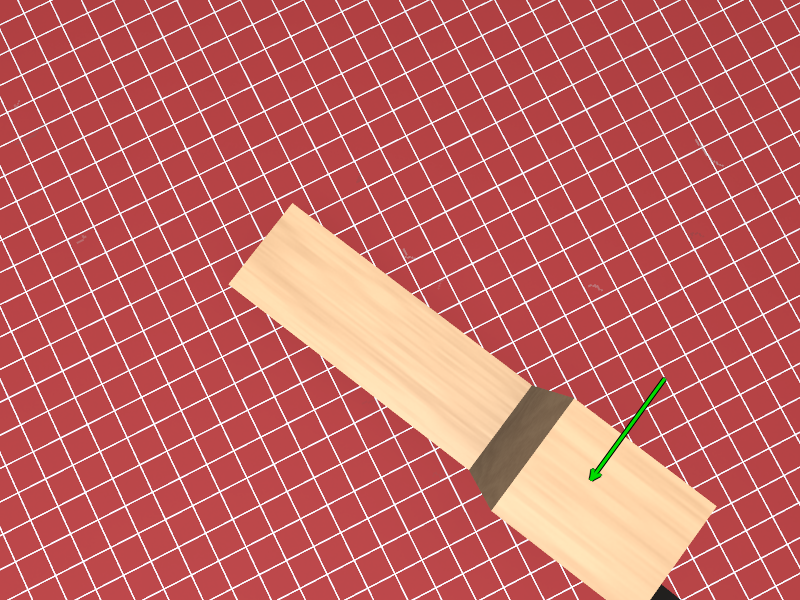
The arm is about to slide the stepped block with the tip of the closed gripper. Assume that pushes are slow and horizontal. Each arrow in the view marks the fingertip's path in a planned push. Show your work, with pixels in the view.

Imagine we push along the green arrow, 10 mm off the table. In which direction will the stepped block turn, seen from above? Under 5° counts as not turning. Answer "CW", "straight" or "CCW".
Center of mass: [512, 436]
Path: [664, 379] to [591, 479]
Looking along the push, its line passes 29 mm left of the center of mass.
Pushing on the left turns it clockwise.
Answer: CW
